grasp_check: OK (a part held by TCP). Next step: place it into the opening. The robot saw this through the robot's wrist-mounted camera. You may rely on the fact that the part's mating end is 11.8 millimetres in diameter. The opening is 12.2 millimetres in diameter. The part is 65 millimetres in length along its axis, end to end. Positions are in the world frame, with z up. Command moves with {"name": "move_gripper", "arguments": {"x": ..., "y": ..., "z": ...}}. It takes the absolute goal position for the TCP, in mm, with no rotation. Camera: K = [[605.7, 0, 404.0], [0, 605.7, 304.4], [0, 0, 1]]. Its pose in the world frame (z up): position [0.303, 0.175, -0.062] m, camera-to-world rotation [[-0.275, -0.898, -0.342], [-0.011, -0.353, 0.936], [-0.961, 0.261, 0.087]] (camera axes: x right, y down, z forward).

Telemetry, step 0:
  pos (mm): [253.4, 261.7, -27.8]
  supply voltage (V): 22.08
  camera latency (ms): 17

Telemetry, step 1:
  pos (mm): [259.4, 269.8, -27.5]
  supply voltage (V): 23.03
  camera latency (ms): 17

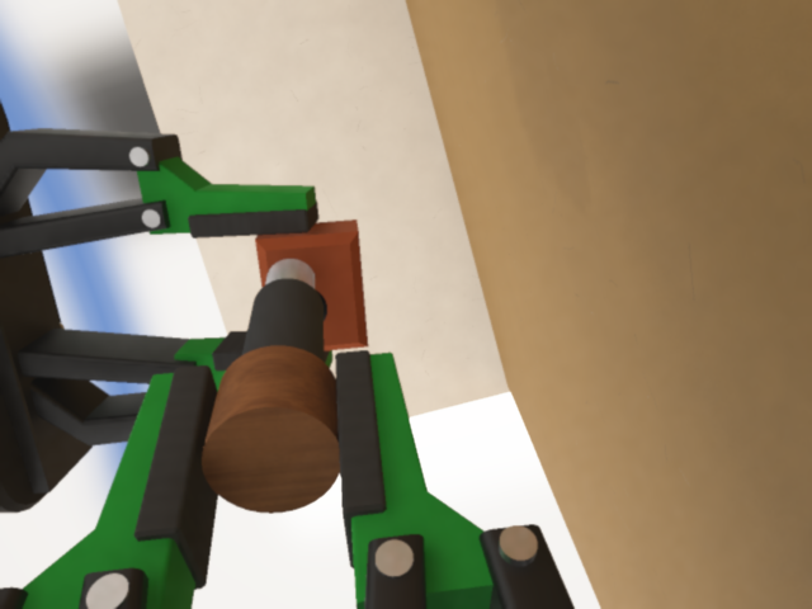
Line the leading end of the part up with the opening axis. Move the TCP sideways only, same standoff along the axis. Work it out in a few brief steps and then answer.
Now at [259.4, 269.8, -27.5]
Move by [-8.9, 0.0, 0.2]
x: 259.4 - 8.9 = 250.5
y: 269.8 + 0.0 = 269.8
z: -27.5 + 0.2 = -27.3
Answer: {"name": "move_gripper", "arguments": {"x": 250.5, "y": 269.8, "z": -27.3}}
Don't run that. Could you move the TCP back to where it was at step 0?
{"name": "move_gripper", "arguments": {"x": 253.4, "y": 261.7, "z": -27.8}}
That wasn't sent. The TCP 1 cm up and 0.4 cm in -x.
{"name": "move_gripper", "arguments": {"x": 255.4, "y": 269.8, "z": -17.5}}
